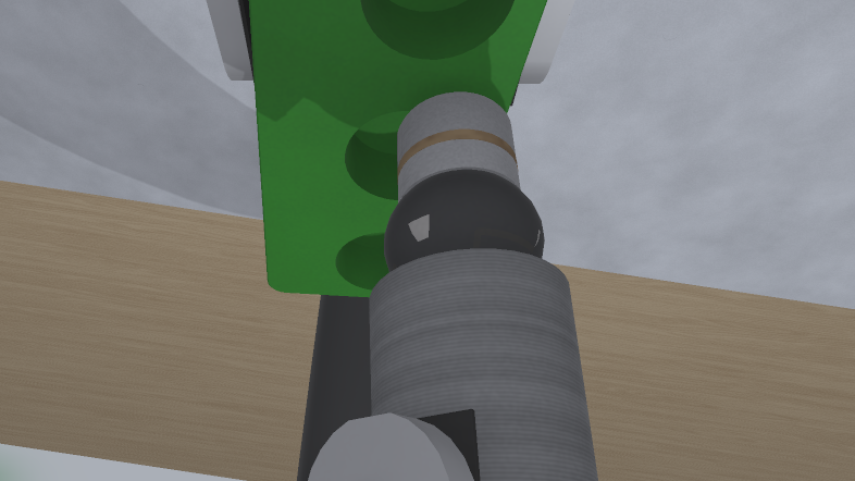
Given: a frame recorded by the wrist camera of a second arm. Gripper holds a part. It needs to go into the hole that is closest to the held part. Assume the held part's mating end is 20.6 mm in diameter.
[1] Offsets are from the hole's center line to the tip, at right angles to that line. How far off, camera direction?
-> 6.9 mm too close to the camera.

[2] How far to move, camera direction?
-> 6.9 mm away from the camera.

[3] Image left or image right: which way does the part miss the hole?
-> Image right

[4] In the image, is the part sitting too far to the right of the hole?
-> Yes

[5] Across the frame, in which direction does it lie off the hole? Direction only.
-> right

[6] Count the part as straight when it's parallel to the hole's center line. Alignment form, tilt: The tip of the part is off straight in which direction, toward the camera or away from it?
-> The tip is off straight by 5° toward the camera.

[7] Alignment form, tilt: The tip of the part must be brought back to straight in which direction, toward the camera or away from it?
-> The tip must be brought back 5° away from the camera.

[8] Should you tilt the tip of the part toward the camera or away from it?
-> away
